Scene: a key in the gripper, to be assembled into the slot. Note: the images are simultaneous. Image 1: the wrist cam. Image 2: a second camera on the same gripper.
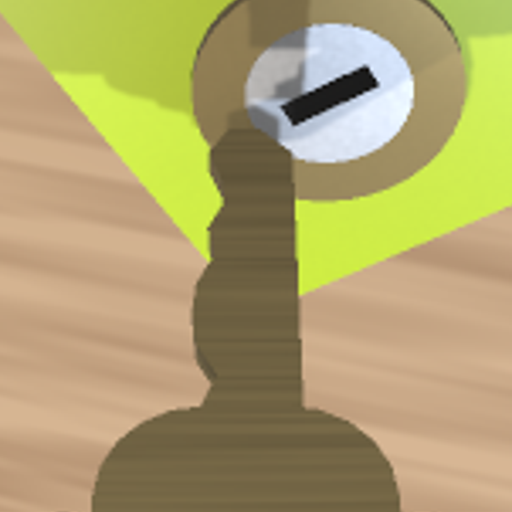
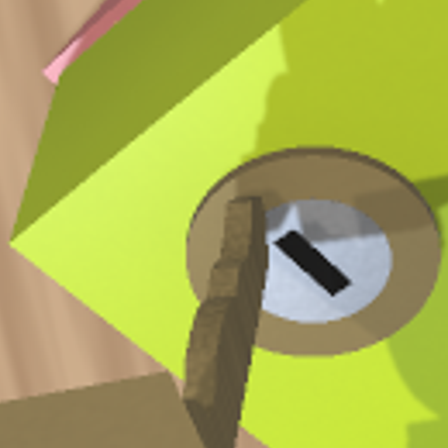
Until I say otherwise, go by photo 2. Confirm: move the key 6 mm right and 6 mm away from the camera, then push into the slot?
No. Tilt the key's back end 6° right, pivoting on its leading end. Twist it 31° counterclockwise, as seen from its back end. Then make that move, and slide it straight in.
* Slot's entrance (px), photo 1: x=329, y=95
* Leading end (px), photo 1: x=244, y=137
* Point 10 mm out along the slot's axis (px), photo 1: x=336, y=170
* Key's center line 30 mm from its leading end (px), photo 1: x=245, y=437
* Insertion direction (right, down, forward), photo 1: [-0.01, -0.67, 0.74]
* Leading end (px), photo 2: x=250, y=208
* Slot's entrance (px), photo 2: x=313, y=262
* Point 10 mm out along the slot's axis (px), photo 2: x=314, y=337
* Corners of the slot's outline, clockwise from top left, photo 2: x=272, y=242, x=293, y=227, x=353, y=282, x=332, y=296
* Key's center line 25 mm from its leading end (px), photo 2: x=206, y=419
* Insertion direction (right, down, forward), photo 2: [0.07, -0.63, 0.78]
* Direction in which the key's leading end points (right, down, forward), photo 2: [0.17, -0.64, 0.75]
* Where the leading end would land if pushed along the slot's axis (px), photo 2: x=251, y=206
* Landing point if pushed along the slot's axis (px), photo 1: x=244, y=136

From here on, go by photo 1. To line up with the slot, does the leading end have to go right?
Yes

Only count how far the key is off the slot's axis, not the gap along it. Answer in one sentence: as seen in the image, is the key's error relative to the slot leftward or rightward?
Its error is leftward.
